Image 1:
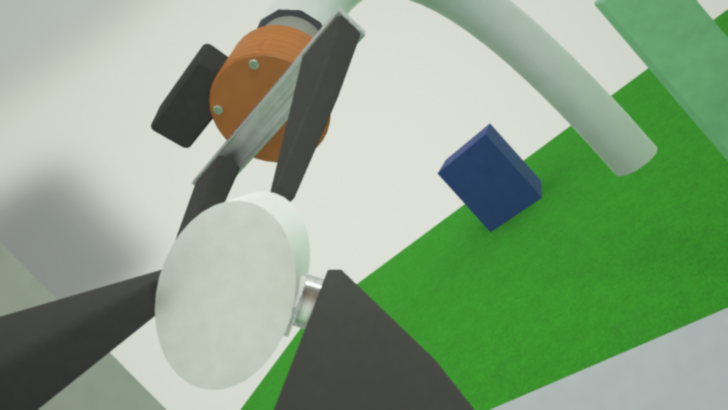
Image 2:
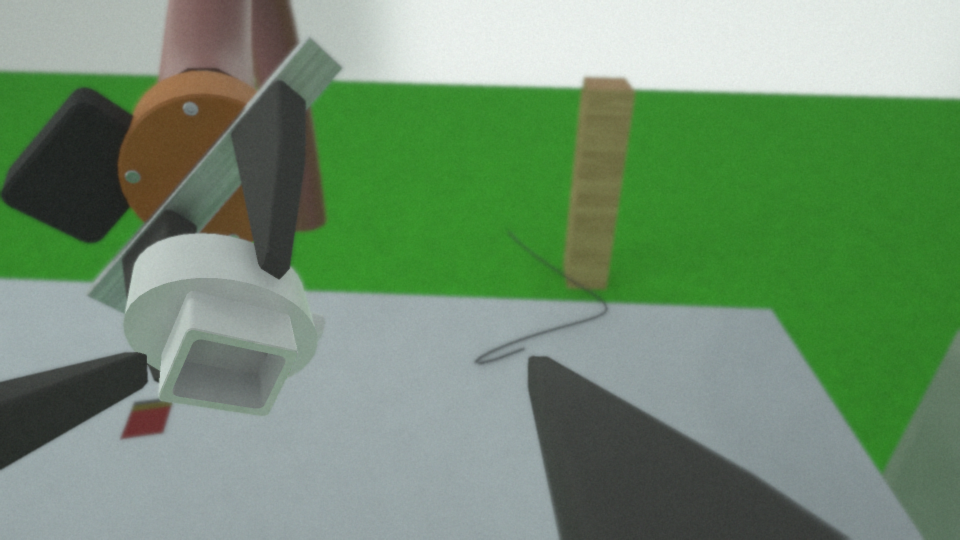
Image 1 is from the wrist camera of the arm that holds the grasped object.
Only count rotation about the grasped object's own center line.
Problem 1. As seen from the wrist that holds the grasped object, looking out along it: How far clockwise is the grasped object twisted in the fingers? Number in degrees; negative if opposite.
17
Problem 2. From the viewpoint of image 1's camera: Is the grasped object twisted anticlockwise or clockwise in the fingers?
clockwise
